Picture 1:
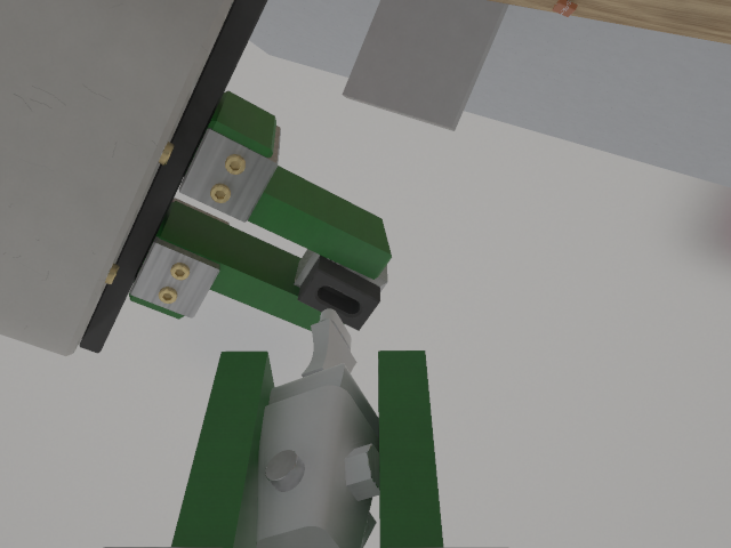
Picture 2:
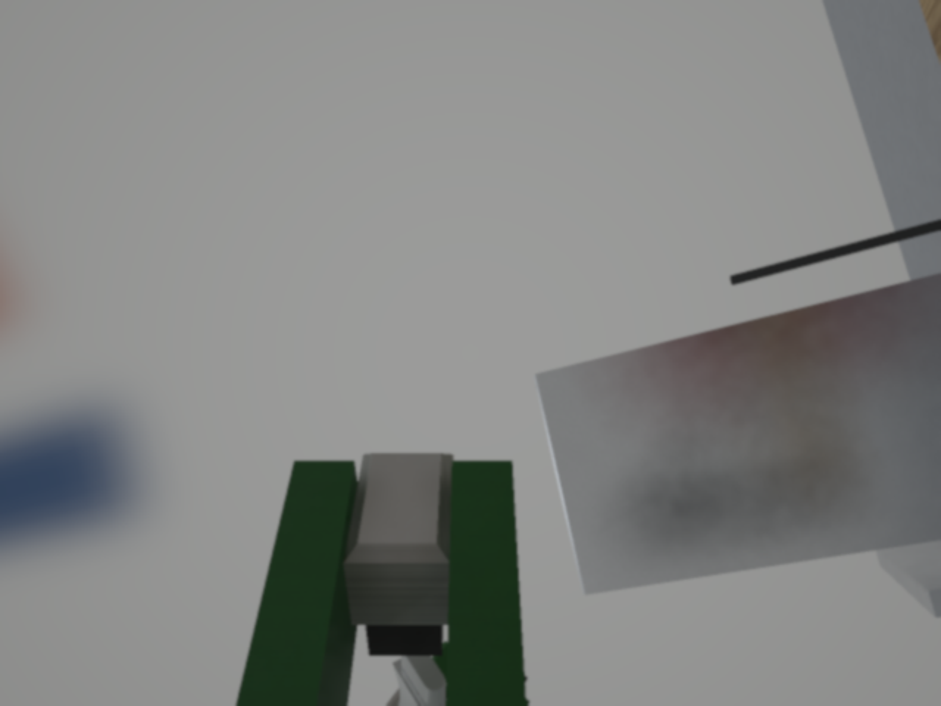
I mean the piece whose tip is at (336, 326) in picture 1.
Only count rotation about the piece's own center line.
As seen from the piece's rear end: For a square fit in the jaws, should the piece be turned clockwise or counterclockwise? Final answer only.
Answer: clockwise

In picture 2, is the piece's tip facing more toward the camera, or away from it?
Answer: toward

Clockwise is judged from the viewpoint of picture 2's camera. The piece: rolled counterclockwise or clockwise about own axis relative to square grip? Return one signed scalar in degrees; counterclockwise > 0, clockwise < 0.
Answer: -25

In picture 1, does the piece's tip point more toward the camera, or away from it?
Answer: away

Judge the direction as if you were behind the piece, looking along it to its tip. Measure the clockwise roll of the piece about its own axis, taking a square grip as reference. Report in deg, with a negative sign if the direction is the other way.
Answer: -25
